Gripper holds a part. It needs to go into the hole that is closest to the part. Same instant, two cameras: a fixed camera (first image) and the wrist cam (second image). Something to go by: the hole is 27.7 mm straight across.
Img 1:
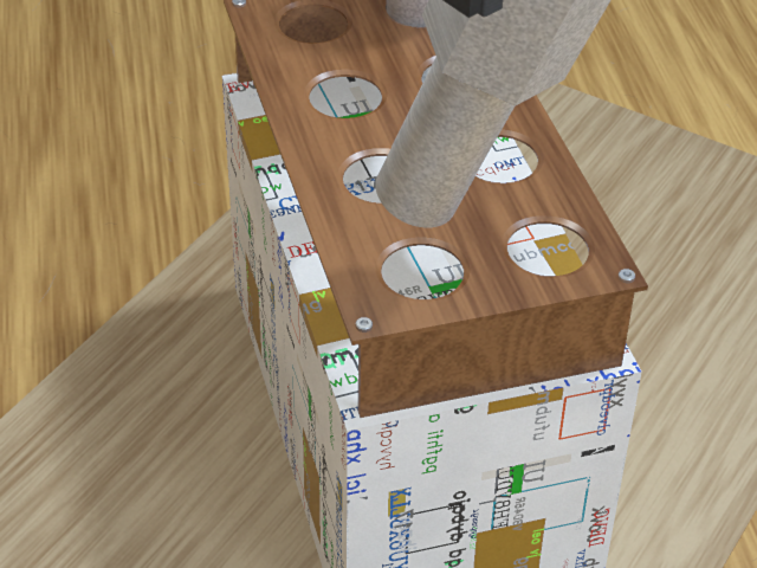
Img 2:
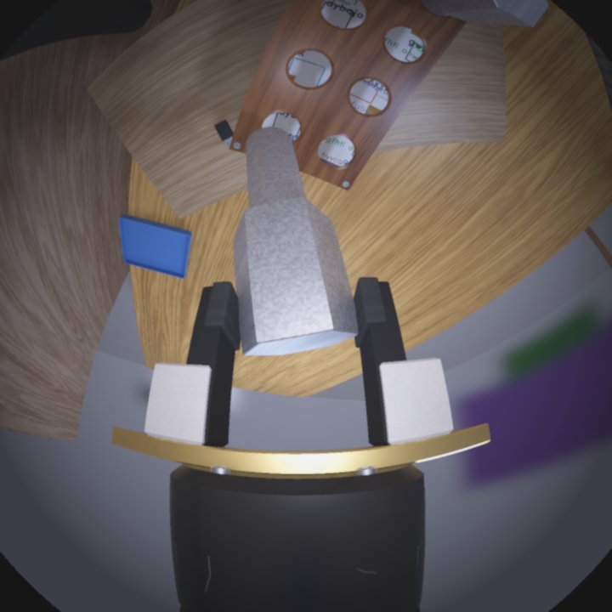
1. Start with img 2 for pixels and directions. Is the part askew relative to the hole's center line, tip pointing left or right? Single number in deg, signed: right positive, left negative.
-13.8
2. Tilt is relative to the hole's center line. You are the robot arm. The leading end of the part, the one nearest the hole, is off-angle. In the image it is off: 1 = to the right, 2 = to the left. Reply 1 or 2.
2
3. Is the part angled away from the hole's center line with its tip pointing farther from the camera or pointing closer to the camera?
closer
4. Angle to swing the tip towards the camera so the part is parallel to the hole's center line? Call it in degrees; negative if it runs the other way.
-13.7
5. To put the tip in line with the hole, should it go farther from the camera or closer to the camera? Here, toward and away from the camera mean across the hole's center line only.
closer
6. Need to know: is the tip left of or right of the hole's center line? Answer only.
left
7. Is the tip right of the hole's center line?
no
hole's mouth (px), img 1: (422, 268)
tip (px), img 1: (416, 194)
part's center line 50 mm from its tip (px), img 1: (473, 86)
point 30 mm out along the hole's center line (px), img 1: (425, 200)
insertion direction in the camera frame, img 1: [-0.01, 0.73, 0.68]
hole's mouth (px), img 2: (280, 130)
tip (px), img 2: (268, 145)
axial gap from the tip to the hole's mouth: 35.4 mm
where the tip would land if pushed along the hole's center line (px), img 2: (273, 131)
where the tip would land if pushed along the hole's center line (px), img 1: (412, 275)
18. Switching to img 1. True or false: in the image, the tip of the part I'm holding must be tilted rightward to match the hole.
True
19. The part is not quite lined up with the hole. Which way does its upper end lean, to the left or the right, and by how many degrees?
To the right, 18.1°
